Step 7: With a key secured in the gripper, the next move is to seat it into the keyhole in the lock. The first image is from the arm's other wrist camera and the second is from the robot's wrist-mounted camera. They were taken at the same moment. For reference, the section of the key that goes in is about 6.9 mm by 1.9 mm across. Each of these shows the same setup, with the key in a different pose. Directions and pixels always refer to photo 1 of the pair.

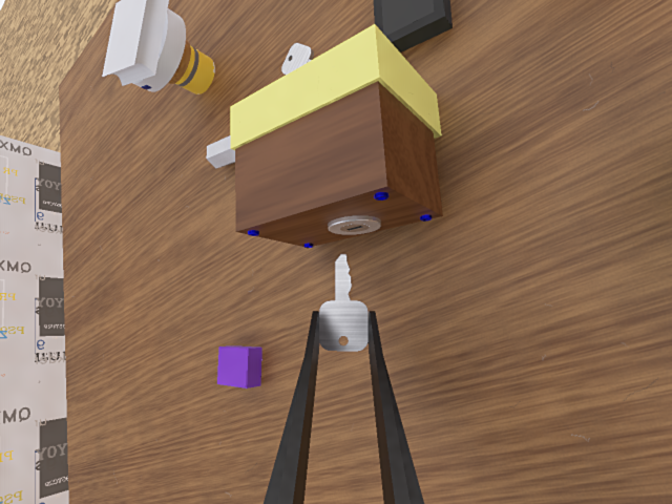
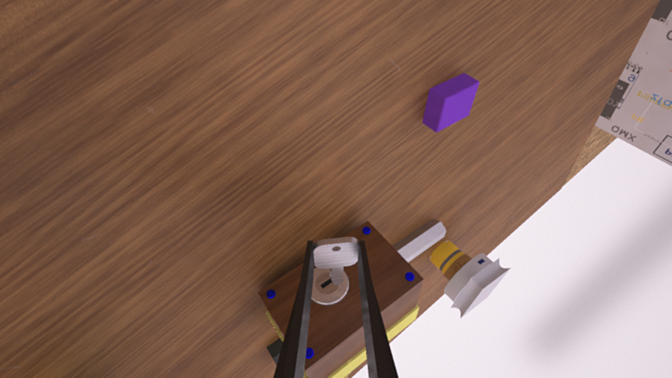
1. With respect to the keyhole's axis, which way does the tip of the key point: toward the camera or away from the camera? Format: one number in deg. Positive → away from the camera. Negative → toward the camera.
-2
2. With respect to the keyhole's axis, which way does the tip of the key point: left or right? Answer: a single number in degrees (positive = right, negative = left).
4
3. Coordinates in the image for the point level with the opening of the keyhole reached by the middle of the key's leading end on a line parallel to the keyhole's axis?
[342, 224]
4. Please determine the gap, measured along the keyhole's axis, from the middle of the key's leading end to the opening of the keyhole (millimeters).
13 mm

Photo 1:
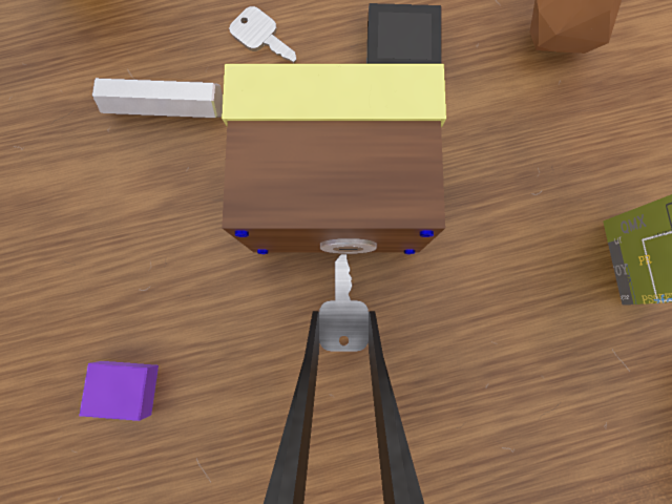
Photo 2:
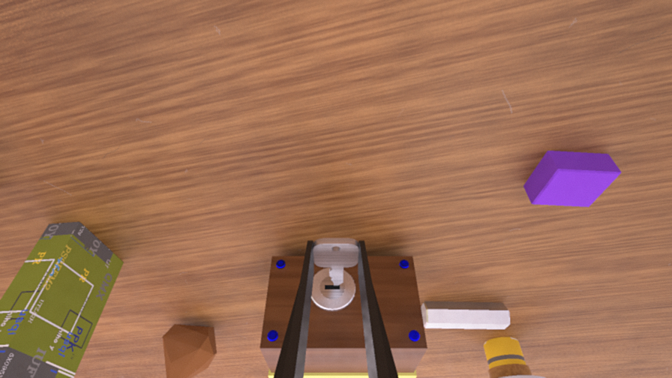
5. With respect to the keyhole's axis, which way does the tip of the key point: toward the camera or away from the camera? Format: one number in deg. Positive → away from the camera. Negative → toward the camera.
0
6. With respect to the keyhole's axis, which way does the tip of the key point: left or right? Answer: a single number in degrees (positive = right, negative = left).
0
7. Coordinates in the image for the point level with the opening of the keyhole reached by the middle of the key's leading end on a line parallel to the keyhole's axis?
[343, 249]
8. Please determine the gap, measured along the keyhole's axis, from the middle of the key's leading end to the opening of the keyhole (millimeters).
2 mm

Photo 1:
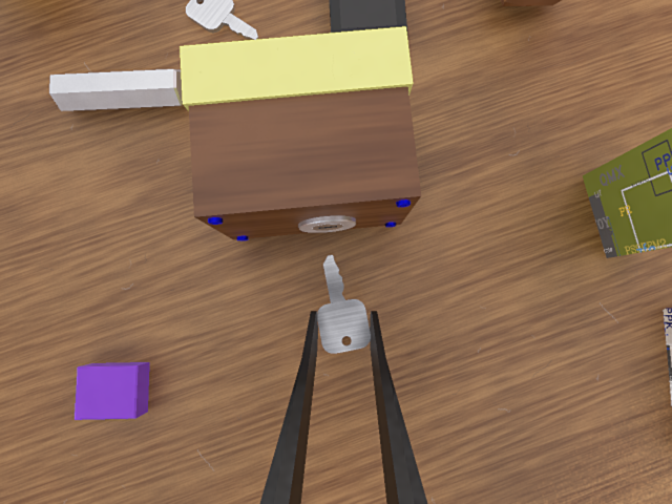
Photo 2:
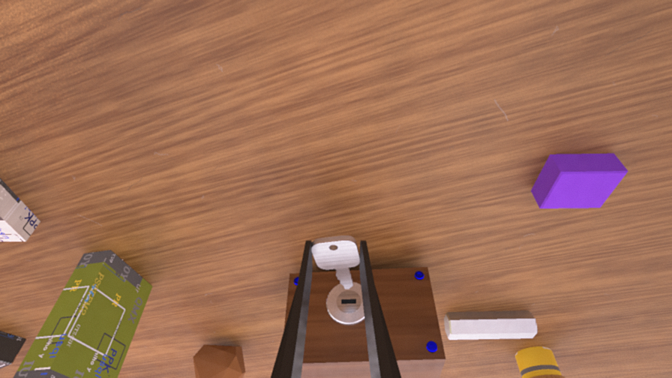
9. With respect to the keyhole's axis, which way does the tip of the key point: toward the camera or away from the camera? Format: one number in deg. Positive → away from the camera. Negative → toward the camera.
-2
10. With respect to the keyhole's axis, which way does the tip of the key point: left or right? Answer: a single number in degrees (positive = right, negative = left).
-6
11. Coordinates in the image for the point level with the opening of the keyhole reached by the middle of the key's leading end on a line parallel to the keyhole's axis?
[327, 228]
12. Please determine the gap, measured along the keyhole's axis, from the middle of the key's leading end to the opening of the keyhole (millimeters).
12 mm

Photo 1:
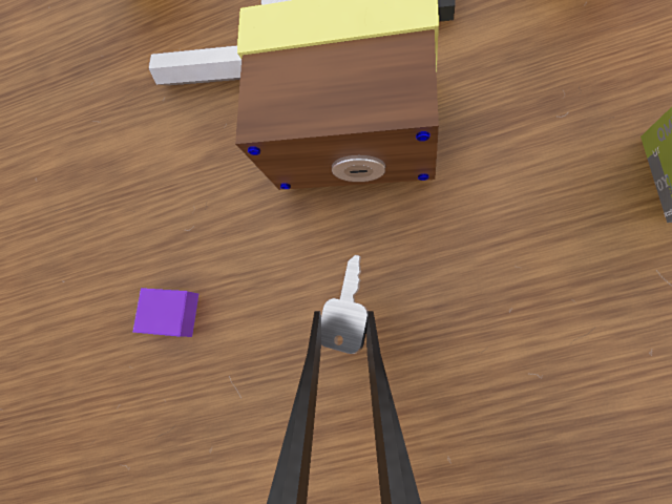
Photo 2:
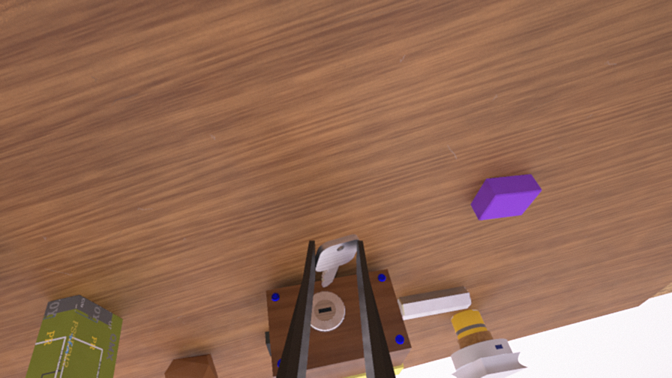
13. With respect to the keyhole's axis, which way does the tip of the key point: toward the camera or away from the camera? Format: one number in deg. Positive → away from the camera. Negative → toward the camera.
-5
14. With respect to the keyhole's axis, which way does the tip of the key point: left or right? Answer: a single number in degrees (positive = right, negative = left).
12
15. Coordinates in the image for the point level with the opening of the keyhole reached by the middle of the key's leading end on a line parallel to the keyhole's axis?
[358, 170]
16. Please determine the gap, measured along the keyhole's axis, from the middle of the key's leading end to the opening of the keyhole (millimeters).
38 mm
